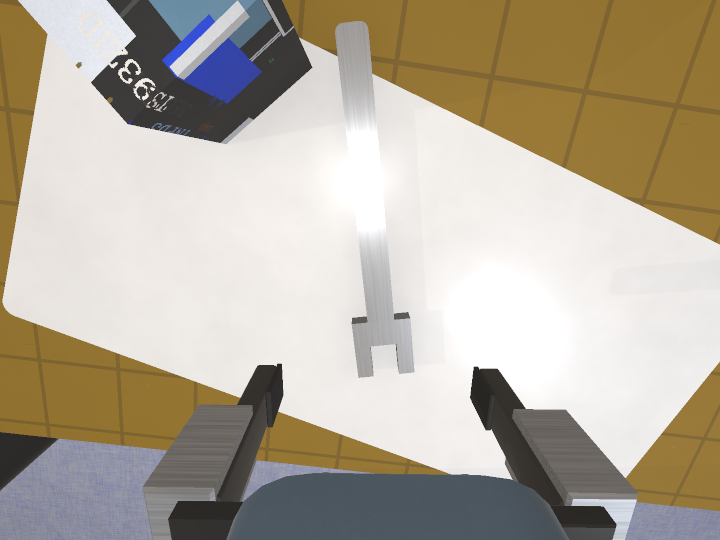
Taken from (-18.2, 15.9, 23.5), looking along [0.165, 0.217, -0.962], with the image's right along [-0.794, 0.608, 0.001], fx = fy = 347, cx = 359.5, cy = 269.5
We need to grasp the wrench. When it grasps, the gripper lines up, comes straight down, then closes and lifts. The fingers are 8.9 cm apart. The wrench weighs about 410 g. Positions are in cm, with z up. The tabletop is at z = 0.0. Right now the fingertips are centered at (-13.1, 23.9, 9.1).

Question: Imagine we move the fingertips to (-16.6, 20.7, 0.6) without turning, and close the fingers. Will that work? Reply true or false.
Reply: true

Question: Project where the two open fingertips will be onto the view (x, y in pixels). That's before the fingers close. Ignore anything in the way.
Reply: (317, 244) and (450, 246)

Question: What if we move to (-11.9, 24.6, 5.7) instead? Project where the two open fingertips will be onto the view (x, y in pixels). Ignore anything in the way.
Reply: (287, 363) and (441, 366)

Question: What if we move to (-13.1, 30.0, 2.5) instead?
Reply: (360, 385) and (489, 387)
